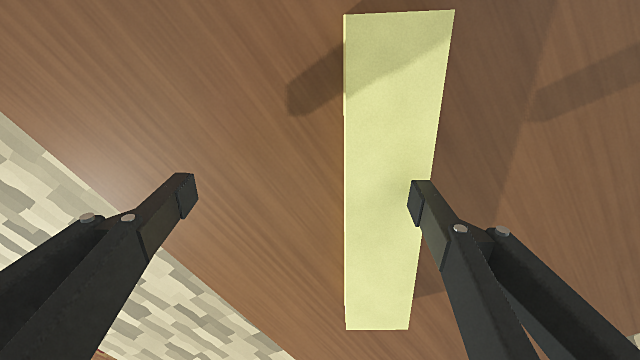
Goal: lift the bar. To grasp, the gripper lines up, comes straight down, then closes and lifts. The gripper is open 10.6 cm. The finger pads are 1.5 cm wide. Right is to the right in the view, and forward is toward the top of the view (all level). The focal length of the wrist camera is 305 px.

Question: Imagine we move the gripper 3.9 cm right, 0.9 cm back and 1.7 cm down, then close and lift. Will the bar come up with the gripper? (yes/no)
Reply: yes

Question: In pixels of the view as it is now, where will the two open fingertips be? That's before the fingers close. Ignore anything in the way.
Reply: [280, 185] and [469, 191]

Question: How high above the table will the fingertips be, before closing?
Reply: 1.1 cm

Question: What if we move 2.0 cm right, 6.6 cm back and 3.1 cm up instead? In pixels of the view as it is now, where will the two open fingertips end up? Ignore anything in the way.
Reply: [238, 328] and [444, 335]
